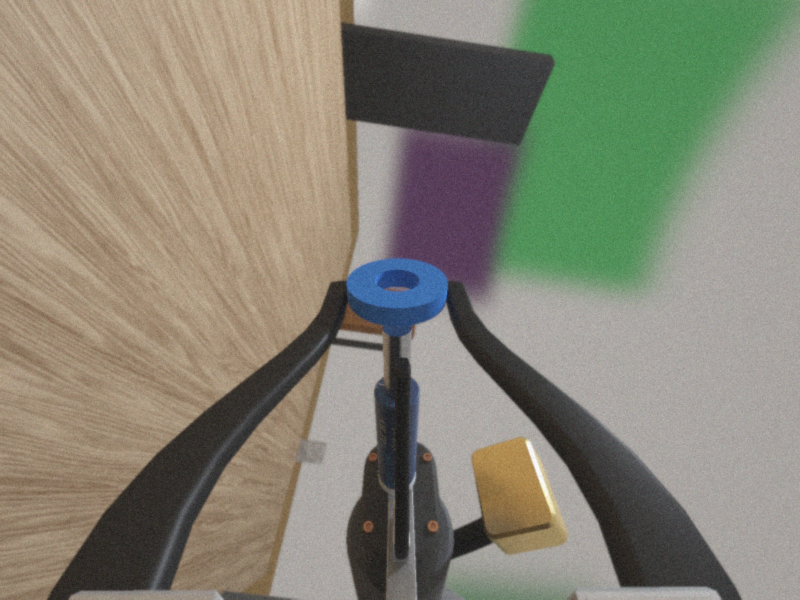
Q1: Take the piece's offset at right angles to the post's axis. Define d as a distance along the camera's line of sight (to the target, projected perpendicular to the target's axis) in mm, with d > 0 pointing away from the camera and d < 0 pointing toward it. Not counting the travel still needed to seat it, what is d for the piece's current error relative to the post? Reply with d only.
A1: 2
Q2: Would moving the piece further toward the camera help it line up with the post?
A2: Yes
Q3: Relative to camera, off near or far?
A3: Far
